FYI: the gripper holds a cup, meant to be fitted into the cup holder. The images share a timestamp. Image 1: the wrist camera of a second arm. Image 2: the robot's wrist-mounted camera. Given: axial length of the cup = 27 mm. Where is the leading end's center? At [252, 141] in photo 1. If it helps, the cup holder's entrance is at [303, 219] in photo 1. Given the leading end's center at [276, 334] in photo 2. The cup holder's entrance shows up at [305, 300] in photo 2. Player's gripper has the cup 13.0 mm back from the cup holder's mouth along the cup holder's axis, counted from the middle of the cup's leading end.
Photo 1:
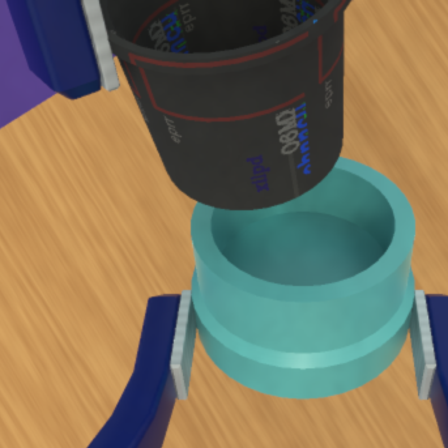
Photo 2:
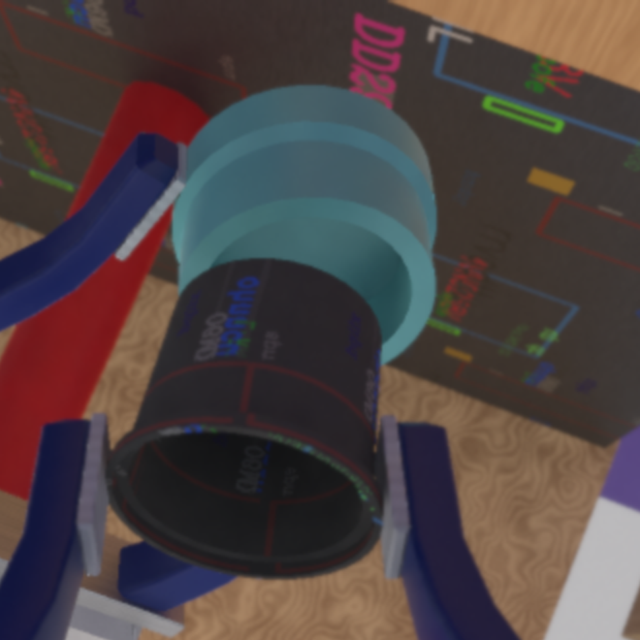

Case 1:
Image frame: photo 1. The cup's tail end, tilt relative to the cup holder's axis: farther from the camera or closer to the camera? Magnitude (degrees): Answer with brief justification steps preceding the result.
If it were straight, the cup would be seen about 55° from end-on
It's seen about 48° from end-on
Its tail end leans 55 - 48 = 7° closer to the camera, so its leading end points farther from the camera
=> Closer, 7°

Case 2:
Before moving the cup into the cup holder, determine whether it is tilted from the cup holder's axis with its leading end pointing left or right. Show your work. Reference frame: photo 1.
Leading end at [252, 141]
20 mm back along its center line: [228, 21]
If it were straight, that would be at [244, 8]
The difference has a component of 15.7 px left
At about 7.92 px/mm, that's 15.7 / 7.92 = 2.0 mm
Its tail end leans asin(2.0 / 20) = 6° that way, so its leading end points right
=> Right

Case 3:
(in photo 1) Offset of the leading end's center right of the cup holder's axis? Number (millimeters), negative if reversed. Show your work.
Leading end at [252, 141], cup holder at [303, 219]
Gap along the axis ≈ 13.0 mm
Pushed straight in, it lands at [256, 209]
Its miss has a component of 45.8 px left
Scale that way ≈ 6.2 px/mm
Offset = 45.8 / 6.2 = 7.4 mm
=> -7.4

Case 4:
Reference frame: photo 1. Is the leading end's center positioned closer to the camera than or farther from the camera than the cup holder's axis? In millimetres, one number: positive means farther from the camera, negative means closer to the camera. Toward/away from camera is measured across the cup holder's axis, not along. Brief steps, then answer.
Photo 1: leading end at [252, 141], cup holder at [303, 219]
Photo 2: leading end at [276, 334], cup holder at [305, 300]
Let g be the gap along the axis, d the offset away from photo 1's camera, and s the offset to the right in photo 1
s ≈ -7.4 mm
In photo 1 it looks 11.5 mm out along the axis: 0.76 g + 0.65 d + 0.03 s = 11.5
In photo 2 it looks 4.1 mm out along the axis: 0.69 g - 0.56 d + 0.45 s = 4.1
Solving: g = 13.0 mm, d = 2.8 mm
=> 2.8
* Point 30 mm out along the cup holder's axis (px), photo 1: [303, 41]
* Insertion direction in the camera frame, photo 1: [0.00, 0.65, 0.76]
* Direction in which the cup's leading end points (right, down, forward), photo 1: [0.09, 0.53, 0.84]
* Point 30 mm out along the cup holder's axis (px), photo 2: [312, 470]
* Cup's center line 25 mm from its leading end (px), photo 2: [243, 496]
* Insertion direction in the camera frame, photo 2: [0.03, -0.81, 0.59]
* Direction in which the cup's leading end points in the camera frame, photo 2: [0.18, -0.83, 0.53]
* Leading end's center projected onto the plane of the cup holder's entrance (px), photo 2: [275, 265]

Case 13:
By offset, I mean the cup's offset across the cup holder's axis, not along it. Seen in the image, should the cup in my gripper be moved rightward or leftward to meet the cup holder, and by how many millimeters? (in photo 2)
Rightward, 4.1 mm

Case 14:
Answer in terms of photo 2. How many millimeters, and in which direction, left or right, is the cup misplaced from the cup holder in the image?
4.1 mm, left
